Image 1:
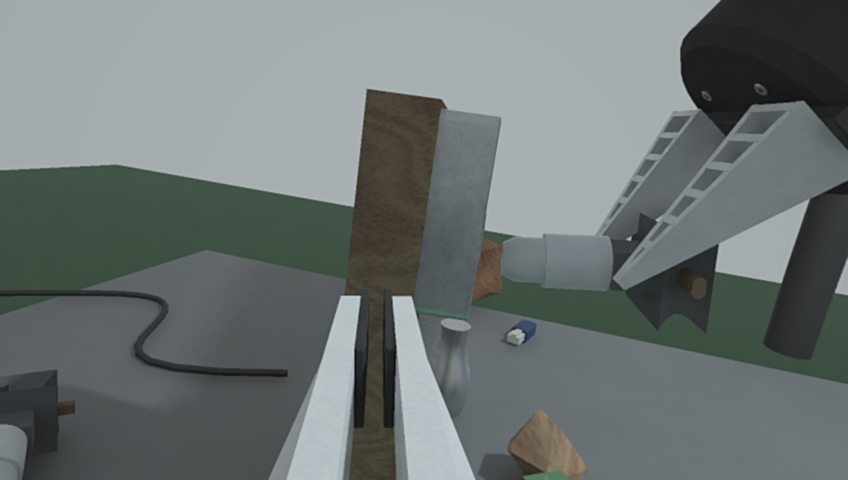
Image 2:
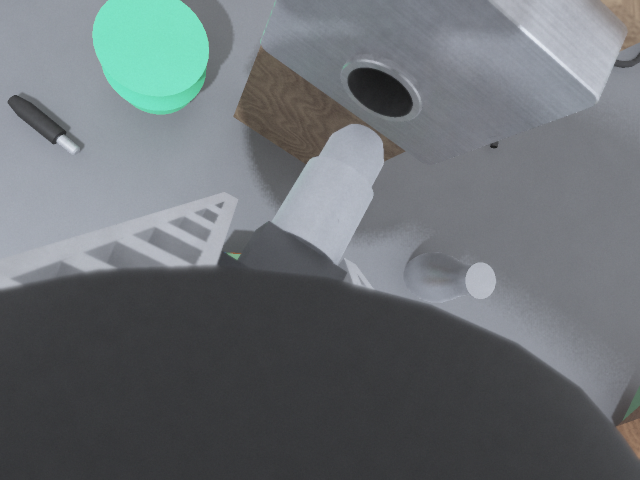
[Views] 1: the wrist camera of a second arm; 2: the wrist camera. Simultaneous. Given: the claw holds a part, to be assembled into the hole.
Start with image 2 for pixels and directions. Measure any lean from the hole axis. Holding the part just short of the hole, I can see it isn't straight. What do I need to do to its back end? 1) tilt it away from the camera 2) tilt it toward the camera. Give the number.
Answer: 1

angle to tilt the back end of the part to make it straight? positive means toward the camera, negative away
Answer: -7°

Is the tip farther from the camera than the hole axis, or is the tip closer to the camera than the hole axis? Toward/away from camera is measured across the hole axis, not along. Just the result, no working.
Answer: Farther

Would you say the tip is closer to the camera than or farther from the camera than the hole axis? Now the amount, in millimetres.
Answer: 9.8 mm farther
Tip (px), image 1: (501, 258)
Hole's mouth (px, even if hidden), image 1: (481, 235)
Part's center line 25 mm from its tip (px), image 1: (565, 261)
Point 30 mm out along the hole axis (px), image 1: (558, 246)
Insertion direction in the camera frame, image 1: [-0.99, -0.15, 0.04]
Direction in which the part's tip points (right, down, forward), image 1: [-0.99, -0.04, 0.11]
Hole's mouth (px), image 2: (379, 93)
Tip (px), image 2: (363, 139)
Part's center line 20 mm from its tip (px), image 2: (333, 191)
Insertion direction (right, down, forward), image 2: [0.47, -0.86, 0.19]
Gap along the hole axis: 9.9 mm
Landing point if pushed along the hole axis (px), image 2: (377, 113)
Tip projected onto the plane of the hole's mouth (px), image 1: (477, 254)
